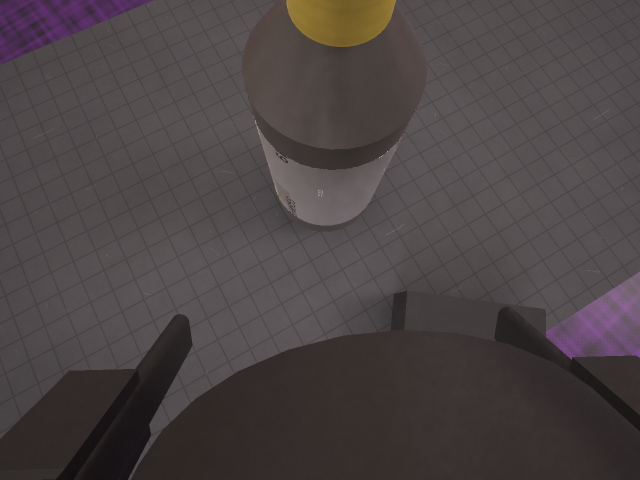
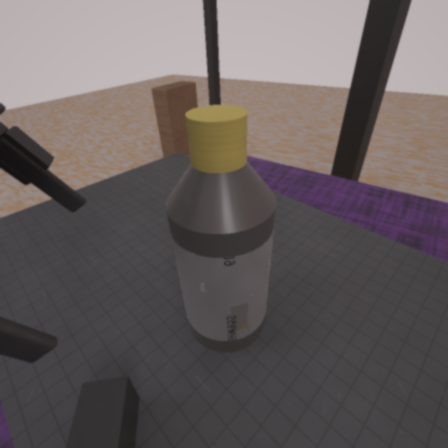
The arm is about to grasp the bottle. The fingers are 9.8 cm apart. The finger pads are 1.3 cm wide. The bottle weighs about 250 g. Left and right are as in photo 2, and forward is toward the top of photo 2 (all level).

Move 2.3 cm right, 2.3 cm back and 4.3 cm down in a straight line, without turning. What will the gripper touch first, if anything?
Nothing
